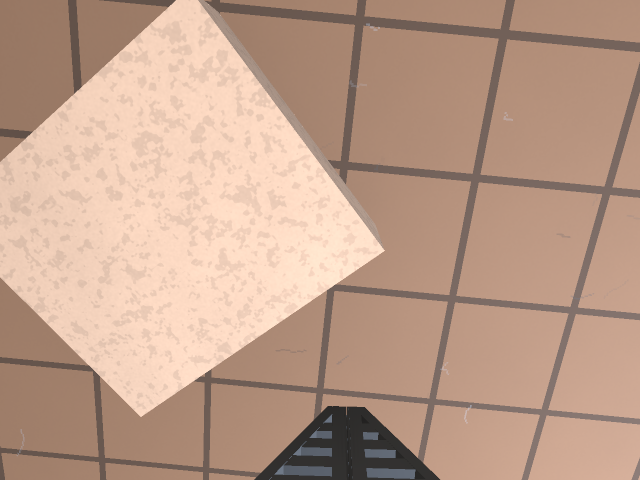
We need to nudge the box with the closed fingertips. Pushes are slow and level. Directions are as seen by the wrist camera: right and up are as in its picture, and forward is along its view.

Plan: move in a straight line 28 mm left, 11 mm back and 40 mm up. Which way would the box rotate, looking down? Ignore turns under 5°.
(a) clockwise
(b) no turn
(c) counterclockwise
b
